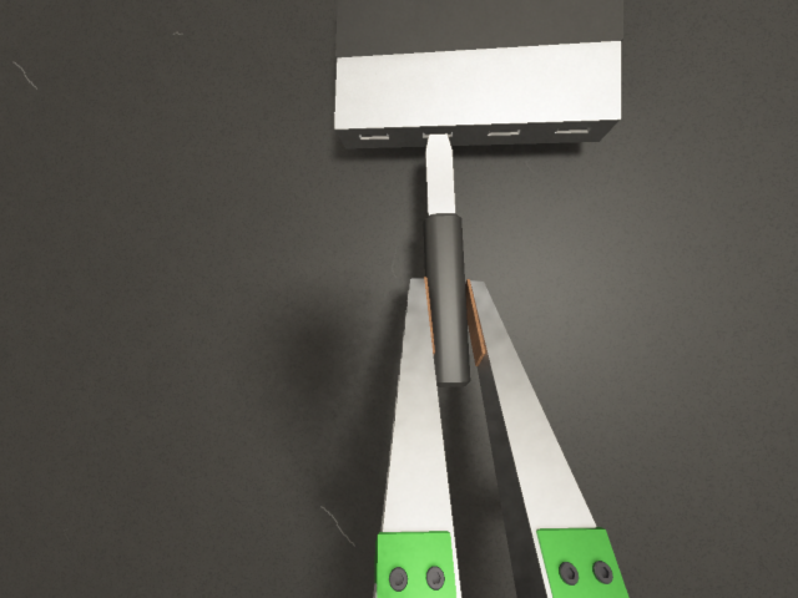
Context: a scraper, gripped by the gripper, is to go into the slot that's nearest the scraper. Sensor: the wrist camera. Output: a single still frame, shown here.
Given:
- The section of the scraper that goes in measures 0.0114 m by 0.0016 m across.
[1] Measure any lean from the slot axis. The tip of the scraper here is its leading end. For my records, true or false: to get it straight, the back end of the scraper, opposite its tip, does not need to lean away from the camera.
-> False
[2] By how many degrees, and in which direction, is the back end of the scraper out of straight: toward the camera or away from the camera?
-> 5°, toward the camera
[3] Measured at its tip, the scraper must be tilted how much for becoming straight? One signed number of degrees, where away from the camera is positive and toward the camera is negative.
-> -5°
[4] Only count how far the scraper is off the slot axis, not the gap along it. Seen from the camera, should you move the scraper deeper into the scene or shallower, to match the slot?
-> Deeper
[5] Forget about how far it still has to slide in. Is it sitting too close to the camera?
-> Yes
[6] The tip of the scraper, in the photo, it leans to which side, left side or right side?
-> left
